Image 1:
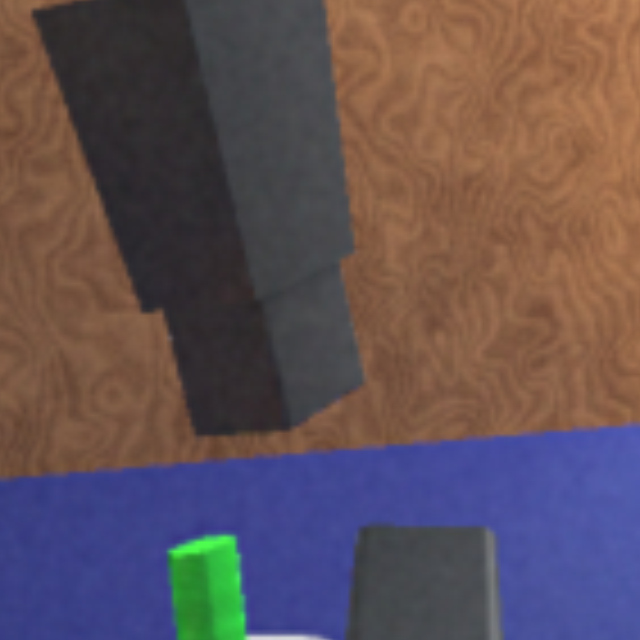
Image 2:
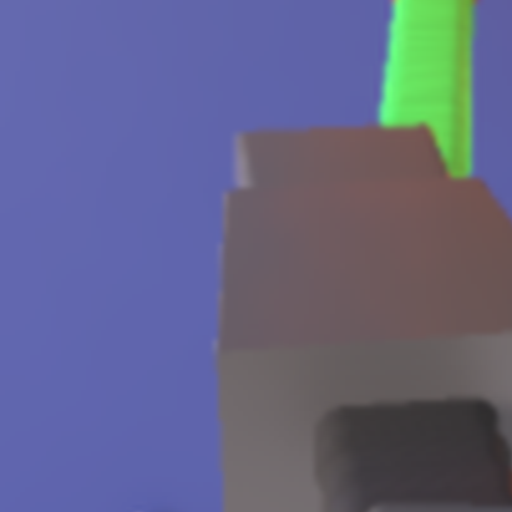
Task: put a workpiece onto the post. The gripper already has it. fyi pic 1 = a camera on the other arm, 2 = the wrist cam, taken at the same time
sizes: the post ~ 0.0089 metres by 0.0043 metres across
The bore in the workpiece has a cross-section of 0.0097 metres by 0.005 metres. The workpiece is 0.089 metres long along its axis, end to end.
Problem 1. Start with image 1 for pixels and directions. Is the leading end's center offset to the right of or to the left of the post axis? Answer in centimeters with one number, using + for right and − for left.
1.0
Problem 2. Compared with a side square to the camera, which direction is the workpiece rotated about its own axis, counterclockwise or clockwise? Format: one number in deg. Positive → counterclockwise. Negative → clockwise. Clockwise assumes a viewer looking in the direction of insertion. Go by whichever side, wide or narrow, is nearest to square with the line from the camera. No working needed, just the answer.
-34
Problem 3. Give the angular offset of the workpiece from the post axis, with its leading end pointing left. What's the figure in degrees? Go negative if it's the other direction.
-7
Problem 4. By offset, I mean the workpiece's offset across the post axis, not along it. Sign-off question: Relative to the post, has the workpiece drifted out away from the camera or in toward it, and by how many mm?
Out away from the camera, 1 mm
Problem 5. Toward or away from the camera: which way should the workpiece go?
Toward the camera
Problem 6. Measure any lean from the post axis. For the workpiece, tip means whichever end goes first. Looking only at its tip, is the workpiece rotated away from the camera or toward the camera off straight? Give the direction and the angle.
Away from the camera, 7°
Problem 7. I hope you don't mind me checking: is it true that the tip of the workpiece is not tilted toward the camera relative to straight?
Yes
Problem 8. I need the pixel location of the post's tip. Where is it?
(201, 545)
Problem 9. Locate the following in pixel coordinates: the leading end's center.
(282, 409)
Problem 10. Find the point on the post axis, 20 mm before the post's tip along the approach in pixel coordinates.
(178, 349)
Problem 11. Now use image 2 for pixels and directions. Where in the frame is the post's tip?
(420, 210)
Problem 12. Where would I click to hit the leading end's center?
(335, 191)
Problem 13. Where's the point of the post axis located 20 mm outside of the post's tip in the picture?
(413, 305)
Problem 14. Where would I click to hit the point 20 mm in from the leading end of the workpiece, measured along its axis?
(365, 299)
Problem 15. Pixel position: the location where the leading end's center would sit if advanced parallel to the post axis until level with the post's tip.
(344, 136)
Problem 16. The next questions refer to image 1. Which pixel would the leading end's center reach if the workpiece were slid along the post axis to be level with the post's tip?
(295, 532)
